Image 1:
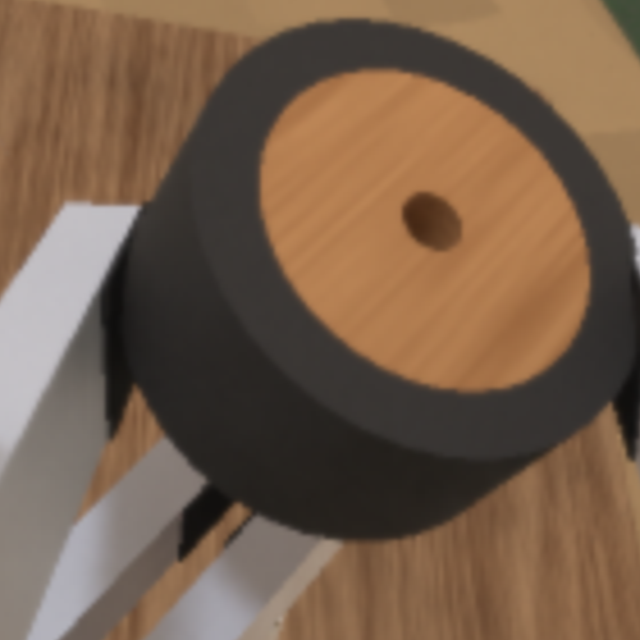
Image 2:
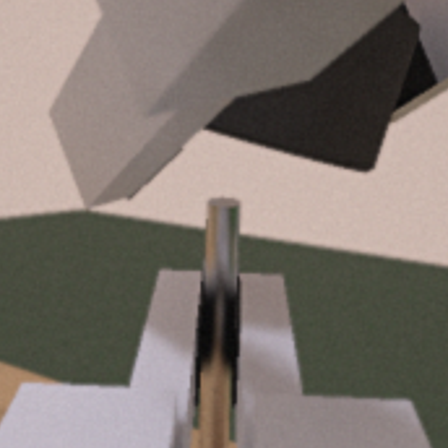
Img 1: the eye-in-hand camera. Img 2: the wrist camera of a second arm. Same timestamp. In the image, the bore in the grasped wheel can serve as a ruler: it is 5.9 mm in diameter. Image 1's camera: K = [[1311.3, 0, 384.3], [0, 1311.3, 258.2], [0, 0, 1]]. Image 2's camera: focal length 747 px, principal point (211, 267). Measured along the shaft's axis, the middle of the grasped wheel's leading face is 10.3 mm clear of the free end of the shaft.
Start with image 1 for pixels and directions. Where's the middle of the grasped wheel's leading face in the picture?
(332, 331)
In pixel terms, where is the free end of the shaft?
(289, 391)
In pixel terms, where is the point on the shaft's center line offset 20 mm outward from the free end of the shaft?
(309, 292)
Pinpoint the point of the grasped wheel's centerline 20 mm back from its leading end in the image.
(422, 232)
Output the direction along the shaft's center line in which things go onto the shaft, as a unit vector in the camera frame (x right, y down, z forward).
[-0.16, 0.54, 0.83]
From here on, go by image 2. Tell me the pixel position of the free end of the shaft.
(224, 202)
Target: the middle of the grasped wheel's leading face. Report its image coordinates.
(237, 133)
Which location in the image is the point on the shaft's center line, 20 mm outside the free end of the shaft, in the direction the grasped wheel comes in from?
(230, 72)
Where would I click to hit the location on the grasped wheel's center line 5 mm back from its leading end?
(246, 102)
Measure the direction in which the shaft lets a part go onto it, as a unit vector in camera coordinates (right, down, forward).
[-0.04, 0.93, 0.37]
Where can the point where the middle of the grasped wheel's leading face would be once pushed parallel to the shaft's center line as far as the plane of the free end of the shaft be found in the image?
(234, 196)
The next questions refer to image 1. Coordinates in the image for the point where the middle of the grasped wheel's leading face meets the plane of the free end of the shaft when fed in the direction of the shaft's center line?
(320, 379)
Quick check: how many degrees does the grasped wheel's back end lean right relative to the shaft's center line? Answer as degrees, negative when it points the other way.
16
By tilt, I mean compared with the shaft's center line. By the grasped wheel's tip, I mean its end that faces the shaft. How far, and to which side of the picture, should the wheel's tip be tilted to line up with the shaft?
16° to the right
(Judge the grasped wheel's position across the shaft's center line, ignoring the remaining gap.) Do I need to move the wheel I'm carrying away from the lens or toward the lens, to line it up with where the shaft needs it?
I need to move it toward the lens.
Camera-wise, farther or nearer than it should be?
Farther
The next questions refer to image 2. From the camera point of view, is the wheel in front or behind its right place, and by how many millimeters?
Behind, 3.3 mm
